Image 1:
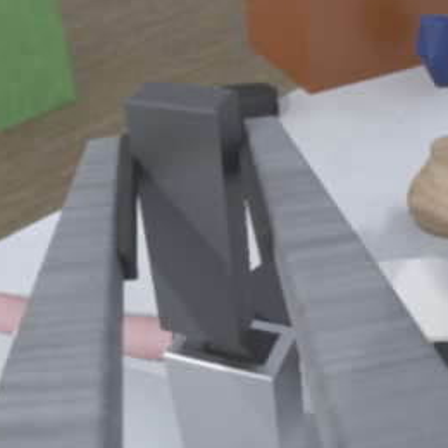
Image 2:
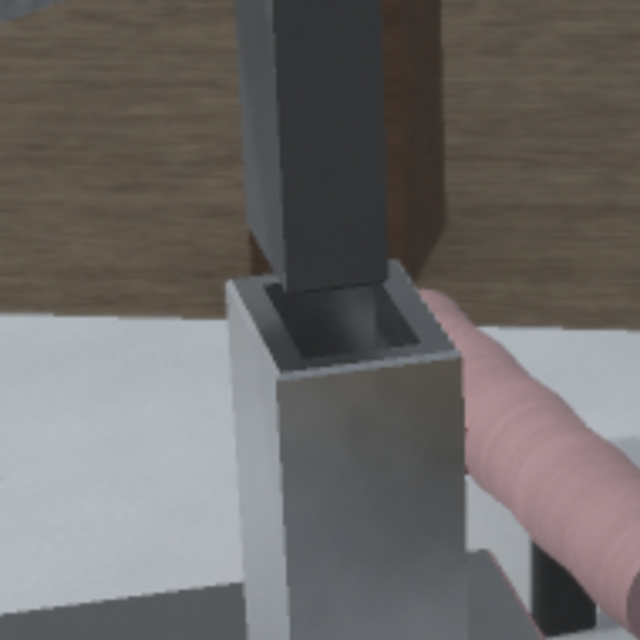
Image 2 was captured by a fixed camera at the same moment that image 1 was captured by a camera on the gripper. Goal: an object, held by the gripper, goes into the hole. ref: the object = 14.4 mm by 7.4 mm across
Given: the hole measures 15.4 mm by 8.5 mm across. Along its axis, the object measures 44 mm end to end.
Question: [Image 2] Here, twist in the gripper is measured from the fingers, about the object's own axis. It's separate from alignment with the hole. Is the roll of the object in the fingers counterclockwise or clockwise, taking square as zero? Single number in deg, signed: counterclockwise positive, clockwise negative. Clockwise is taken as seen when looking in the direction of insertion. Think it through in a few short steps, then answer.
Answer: Across its tip, its midline runs from (272, 262) to (360, 250)
Square in the fingers, that would run from (281, 269) to (350, 244)
So it's rolled about 28° clockwise
=> -28
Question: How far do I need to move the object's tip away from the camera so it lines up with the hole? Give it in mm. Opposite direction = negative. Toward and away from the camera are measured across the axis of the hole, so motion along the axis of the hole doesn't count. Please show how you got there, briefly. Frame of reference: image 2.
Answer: Image 2: tip at (316, 256), hole at (339, 313)
Image 1: tip at (207, 326), hole at (230, 340)
Let g be the gap along the axis, d the offset away from image 2's camera, and s the offset to the right in image 2
s ≈ -1.5 mm
In image 2 it looks 4.2 mm out along the axis: 0.93 g + 0.36 d = 4.2
In image 1 it looks -3.6 mm across the axis (right is positive): -0.78 d + 0.62 s = -3.6
Solving: g = 3.2 mm, d = 3.4 mm
=> -3.4
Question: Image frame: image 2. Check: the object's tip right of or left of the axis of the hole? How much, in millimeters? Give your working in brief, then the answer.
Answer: Tip at (316, 256), hole at (339, 313)
Gap along the axis ≈ 3.2 mm
Pushed straight in, it lands at (318, 297)
Its miss has a component of 20.4 px left
Scale that way ≈ 13.81 px/mm
Offset = 20.4 / 13.81 = 1.5 mm
=> 1.5 mm left
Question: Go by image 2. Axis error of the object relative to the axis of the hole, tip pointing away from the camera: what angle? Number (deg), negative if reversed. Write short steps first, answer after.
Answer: If it were straight, the object would be seen about 70° from end-on
It's seen about 69° from end-on
Its tail end leans 70 - 69 = 1° towards the camera, so its tip points away from the camera
=> 1
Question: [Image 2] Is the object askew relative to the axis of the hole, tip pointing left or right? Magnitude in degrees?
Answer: 0°
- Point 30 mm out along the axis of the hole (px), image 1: (211, 197)
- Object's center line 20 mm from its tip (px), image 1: (196, 233)
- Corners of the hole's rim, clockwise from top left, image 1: (200, 317), (281, 333), (264, 366), (180, 347)
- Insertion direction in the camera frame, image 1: [0.09, 0.91, 0.40]
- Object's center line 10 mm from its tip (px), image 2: (310, 122)
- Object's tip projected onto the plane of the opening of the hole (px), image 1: (209, 339)
